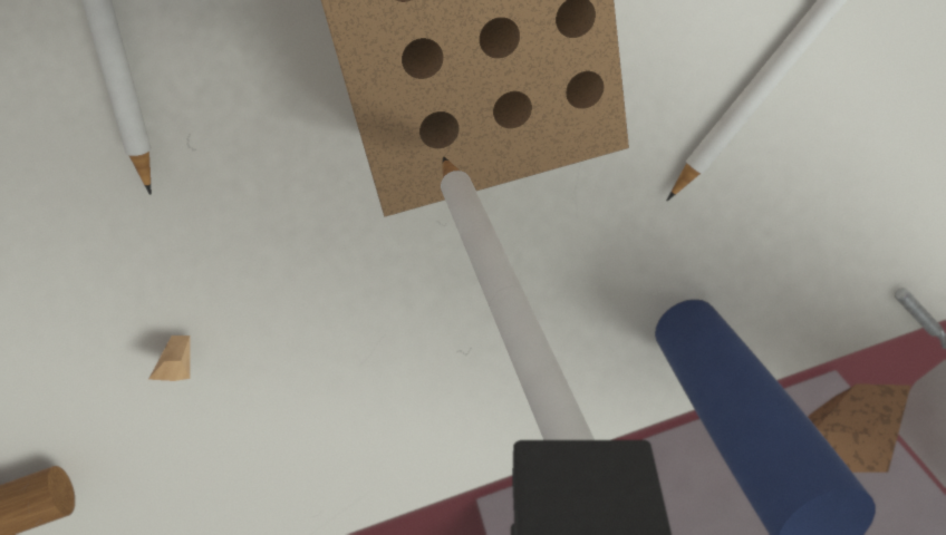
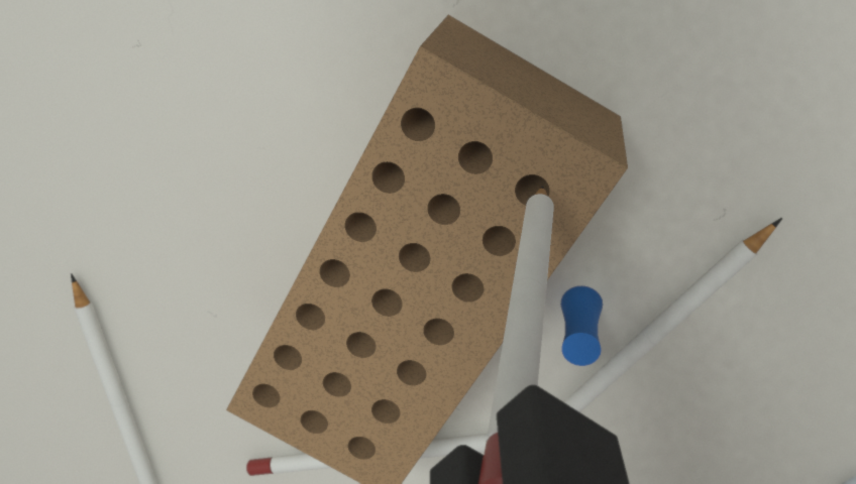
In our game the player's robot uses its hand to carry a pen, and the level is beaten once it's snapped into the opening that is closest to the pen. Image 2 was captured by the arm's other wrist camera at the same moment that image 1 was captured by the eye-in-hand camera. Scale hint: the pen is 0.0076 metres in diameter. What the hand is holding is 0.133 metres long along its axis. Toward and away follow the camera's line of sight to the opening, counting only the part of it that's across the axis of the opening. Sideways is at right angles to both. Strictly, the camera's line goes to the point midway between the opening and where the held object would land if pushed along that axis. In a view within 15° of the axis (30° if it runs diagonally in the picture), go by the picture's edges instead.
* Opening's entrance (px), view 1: (439, 130)
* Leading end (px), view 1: (443, 157)
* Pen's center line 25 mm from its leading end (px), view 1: (464, 203)
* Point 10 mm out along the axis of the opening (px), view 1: (446, 146)
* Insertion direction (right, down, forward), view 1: [-0.22, -0.53, 0.82]
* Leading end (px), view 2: (542, 187)
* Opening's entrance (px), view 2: (532, 190)
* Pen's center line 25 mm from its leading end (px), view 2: (538, 220)
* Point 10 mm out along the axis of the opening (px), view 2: (530, 202)
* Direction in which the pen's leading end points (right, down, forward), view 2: [0.17, -0.42, 0.89]
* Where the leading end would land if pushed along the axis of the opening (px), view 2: (543, 179)
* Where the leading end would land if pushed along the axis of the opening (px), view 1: (439, 147)
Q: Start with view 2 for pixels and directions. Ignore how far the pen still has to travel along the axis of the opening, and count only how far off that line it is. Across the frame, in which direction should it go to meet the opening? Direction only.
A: left
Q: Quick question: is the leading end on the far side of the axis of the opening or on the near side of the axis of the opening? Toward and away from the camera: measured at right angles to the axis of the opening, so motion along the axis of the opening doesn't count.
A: Near side
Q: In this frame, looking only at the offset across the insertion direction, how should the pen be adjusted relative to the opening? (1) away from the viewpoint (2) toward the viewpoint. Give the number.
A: 1
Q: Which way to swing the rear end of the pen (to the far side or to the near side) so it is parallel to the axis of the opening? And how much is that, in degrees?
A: 0 degrees
